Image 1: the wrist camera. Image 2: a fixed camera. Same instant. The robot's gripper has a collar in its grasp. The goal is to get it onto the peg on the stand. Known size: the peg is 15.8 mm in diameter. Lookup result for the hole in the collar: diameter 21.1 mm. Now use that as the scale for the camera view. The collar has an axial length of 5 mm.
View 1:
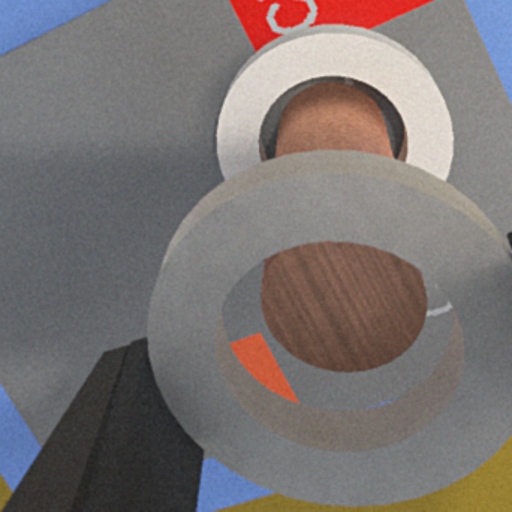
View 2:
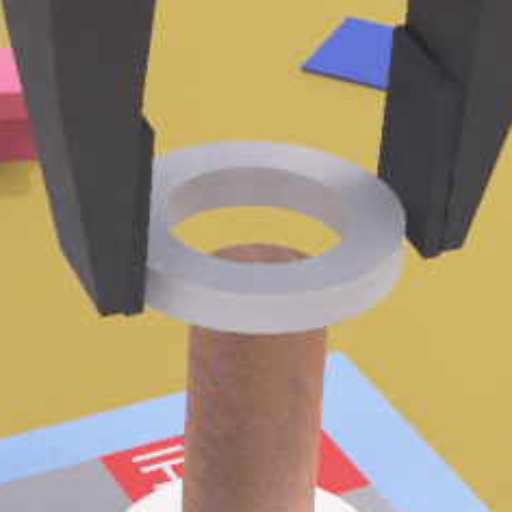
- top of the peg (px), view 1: (342, 302)
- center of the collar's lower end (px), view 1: (334, 315)
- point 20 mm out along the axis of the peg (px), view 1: (353, 462)
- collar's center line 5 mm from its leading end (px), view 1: (336, 349)
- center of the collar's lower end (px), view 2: (255, 253)
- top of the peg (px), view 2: (261, 279)
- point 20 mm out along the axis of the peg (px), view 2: (270, 125)
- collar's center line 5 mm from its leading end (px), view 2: (257, 215)
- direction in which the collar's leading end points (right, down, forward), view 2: [-0.09, 0.89, 0.45]
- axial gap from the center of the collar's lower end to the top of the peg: 3.1 mm
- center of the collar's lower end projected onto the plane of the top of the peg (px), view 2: (253, 276)
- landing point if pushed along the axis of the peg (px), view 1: (334, 296)
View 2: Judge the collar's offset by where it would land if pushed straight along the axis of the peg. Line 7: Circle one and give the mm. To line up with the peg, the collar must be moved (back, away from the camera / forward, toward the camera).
Forward, toward the camera, 0.6 mm
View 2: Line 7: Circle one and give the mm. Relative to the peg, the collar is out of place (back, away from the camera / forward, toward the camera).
Back, away from the camera, 0.6 mm
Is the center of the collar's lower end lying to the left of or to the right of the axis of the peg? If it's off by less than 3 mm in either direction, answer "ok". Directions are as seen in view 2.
ok
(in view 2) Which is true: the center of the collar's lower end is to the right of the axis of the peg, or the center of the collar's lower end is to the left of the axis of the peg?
left
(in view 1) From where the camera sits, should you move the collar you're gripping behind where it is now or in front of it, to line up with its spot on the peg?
Behind
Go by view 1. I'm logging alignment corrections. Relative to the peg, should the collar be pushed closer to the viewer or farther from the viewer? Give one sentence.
It should be pushed farther from the viewer.
